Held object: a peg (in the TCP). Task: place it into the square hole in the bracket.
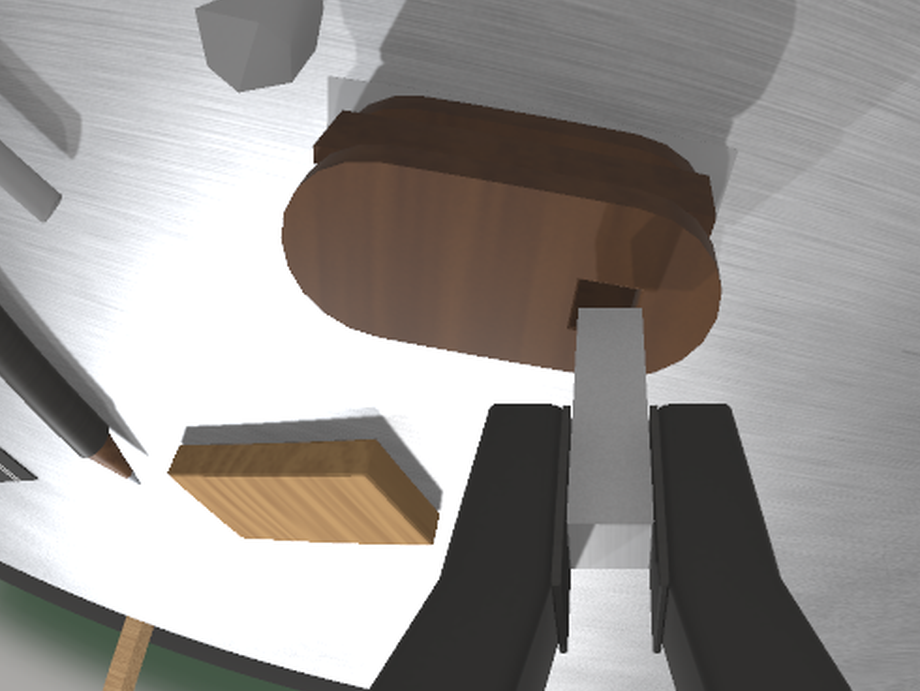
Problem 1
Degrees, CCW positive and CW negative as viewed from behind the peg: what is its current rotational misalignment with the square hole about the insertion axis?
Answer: 11°

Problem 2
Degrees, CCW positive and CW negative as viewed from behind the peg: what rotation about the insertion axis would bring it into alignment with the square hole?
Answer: -11°

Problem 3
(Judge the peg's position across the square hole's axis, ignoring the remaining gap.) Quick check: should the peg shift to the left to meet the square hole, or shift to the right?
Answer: It should shift to the left.

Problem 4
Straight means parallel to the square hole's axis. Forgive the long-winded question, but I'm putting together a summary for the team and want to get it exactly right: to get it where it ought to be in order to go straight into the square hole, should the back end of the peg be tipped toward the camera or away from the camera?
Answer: Away

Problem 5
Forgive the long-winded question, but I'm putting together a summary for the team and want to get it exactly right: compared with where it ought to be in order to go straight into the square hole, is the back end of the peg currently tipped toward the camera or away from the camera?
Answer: Toward

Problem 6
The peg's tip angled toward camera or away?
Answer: away

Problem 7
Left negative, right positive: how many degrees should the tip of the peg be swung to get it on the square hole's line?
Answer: 2°

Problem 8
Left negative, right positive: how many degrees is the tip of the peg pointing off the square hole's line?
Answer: -2°

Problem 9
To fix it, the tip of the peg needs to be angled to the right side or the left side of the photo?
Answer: It needs to be angled to the right side.
